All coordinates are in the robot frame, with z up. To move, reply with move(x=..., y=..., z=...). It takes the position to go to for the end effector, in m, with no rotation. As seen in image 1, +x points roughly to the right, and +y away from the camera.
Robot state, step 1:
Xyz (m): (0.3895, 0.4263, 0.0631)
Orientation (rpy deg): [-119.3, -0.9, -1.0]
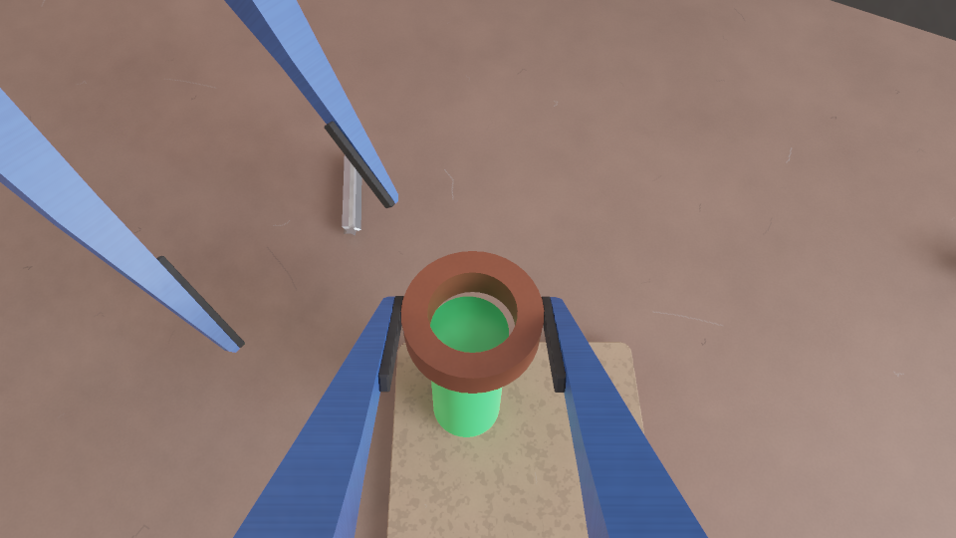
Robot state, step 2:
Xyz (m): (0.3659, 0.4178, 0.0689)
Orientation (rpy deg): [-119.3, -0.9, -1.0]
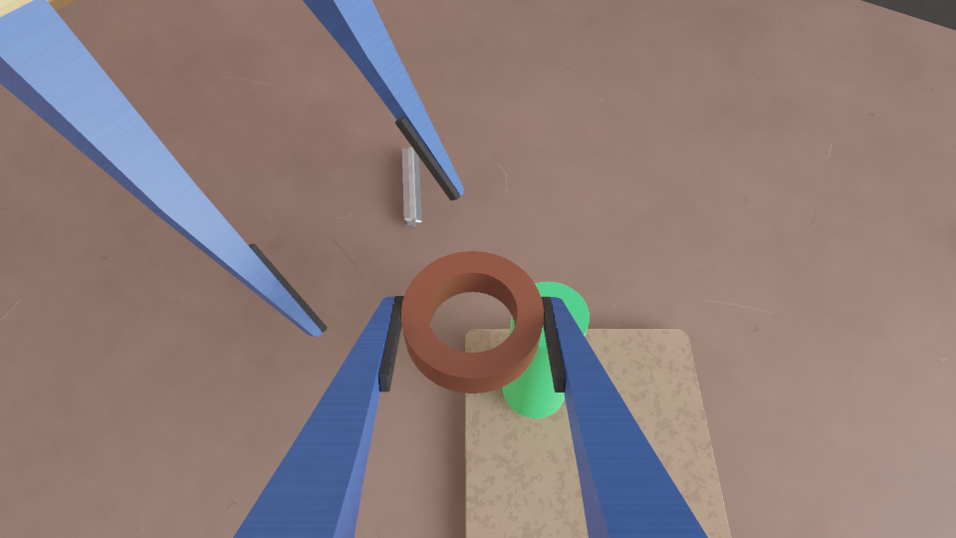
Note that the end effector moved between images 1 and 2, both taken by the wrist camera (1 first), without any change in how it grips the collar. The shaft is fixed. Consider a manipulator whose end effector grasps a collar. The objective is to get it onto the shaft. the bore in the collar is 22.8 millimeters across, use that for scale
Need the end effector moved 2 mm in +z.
move(x=0.3659, y=0.4178, z=0.0709)
